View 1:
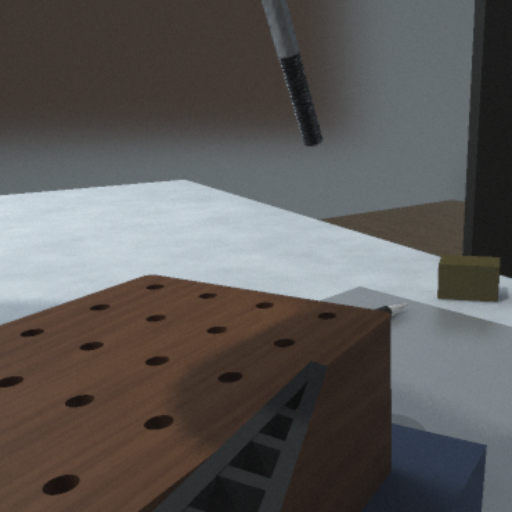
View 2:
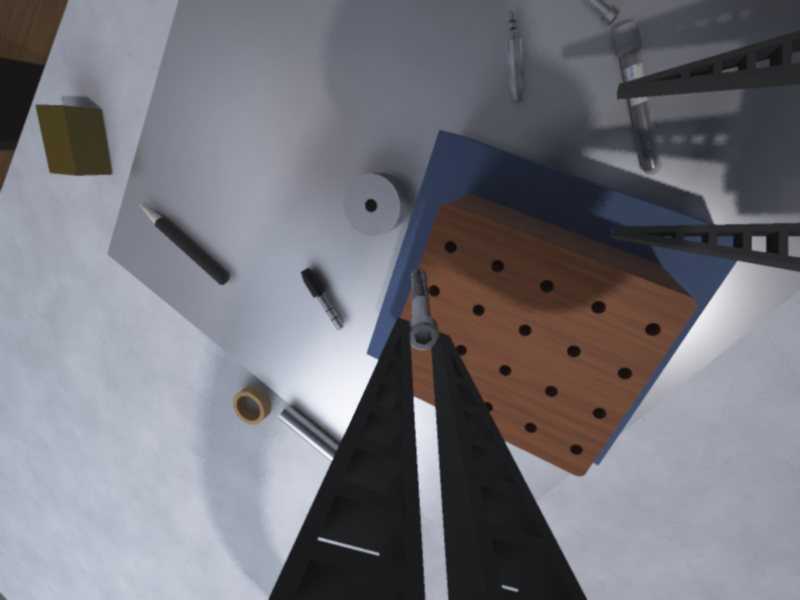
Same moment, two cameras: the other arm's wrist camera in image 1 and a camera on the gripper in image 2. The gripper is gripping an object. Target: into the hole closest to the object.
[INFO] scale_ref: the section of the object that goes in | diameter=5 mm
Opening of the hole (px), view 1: (326, 315)
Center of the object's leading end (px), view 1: (313, 142)
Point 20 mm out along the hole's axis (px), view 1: (322, 243)
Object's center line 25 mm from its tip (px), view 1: (281, 26)
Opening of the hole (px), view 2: (450, 247)
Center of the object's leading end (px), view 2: (418, 275)
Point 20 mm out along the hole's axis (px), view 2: (438, 257)
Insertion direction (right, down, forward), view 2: [0.33, -0.30, 0.90]
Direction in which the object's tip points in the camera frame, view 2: [0.01, -0.45, 0.89]
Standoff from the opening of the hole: 44 mm
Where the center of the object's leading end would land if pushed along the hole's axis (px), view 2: (449, 248)
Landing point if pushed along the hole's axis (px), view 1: (324, 315)
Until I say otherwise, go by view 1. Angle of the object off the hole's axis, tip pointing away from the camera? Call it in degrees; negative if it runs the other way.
16
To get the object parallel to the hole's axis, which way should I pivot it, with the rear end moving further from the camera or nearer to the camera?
Further
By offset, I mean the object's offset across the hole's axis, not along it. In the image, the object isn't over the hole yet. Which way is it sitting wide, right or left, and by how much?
Left, 1 mm
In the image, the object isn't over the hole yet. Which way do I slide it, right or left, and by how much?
Right, 1 mm
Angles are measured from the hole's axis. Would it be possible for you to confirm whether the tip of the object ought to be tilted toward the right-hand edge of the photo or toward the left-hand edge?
It ought to be tilted toward the left-hand edge.
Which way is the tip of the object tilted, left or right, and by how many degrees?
Right, 12 degrees
